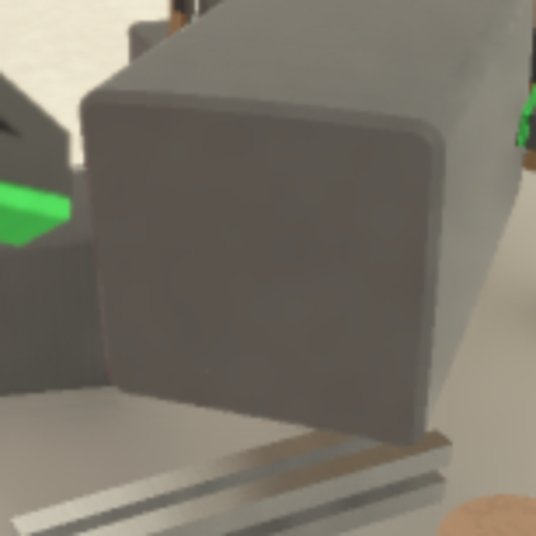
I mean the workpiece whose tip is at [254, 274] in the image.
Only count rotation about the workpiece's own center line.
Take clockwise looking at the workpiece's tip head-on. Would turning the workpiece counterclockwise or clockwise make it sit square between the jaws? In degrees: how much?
6 deg clockwise
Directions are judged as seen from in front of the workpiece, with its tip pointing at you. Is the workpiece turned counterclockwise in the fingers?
yes
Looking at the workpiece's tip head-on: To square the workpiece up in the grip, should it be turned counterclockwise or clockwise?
clockwise
